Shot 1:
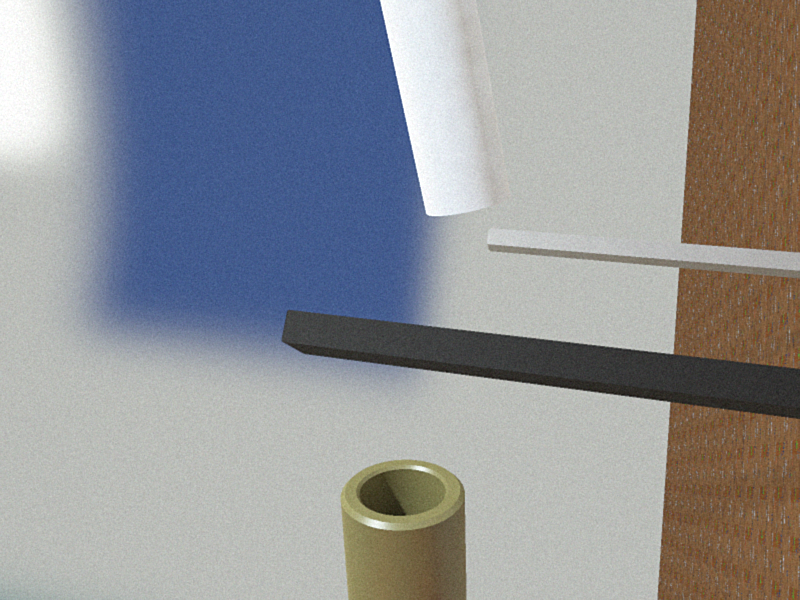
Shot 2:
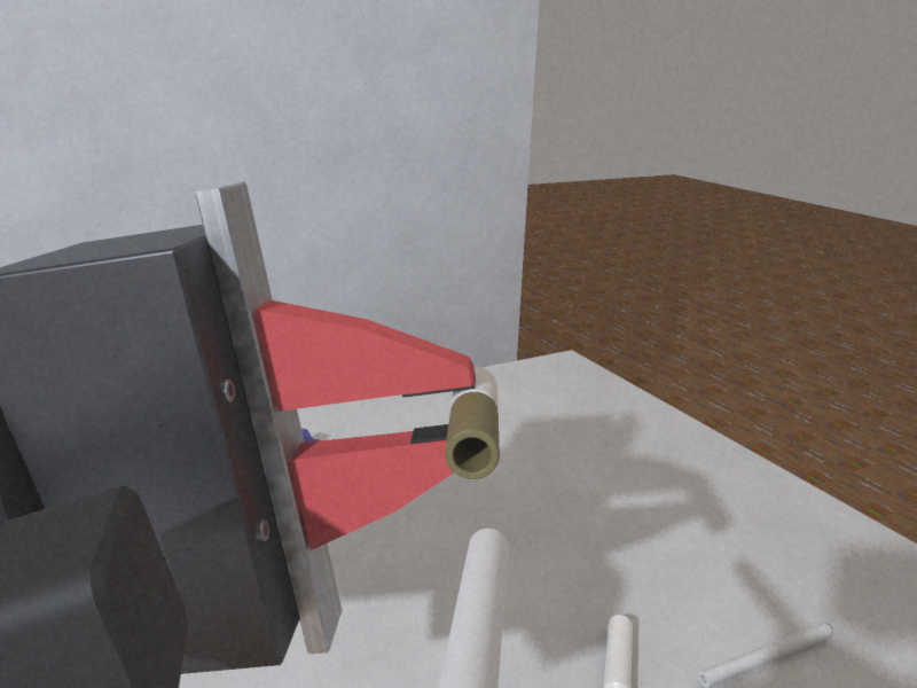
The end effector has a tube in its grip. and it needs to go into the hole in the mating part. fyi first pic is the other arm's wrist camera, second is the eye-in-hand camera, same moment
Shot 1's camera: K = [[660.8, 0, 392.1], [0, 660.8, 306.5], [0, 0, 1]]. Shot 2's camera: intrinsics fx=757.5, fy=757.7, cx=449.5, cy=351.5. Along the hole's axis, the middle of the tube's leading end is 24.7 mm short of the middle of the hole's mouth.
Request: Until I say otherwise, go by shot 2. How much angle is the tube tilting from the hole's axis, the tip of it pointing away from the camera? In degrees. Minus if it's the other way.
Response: +10
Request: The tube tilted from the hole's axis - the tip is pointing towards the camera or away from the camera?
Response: away
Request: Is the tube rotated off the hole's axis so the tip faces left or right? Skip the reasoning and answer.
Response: right
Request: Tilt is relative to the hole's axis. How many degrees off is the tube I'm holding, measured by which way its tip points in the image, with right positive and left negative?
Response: 3°
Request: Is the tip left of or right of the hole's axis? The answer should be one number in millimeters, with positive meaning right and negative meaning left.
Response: +3.5
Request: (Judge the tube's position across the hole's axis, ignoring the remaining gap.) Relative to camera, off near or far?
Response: Far
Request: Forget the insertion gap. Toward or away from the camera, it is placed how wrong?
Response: Too far away from the camera
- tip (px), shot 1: [467, 204]
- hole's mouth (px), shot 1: [402, 488]
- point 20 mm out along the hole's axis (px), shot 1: [392, 269]
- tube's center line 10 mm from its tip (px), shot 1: [443, 77]
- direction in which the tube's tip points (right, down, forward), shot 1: [0.22, 0.93, 0.29]
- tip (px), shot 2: [488, 547]
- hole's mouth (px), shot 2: [472, 455]
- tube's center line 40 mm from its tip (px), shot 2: [470, 673]
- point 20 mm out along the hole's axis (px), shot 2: [469, 503]
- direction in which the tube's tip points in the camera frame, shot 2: [0.11, -0.13, 0.99]
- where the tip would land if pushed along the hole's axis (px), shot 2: [488, 481]
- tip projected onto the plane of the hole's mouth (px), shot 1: [471, 473]
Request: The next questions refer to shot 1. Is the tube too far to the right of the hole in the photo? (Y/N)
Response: Y
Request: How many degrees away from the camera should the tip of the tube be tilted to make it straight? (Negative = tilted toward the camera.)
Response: -2°
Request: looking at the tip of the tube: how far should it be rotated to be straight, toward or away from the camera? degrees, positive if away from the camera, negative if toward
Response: -2°
